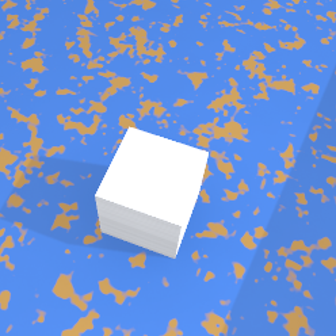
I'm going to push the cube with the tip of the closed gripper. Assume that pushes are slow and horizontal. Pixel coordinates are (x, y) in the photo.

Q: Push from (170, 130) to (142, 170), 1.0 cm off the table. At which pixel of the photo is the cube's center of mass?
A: (152, 193)

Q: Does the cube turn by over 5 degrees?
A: Yes
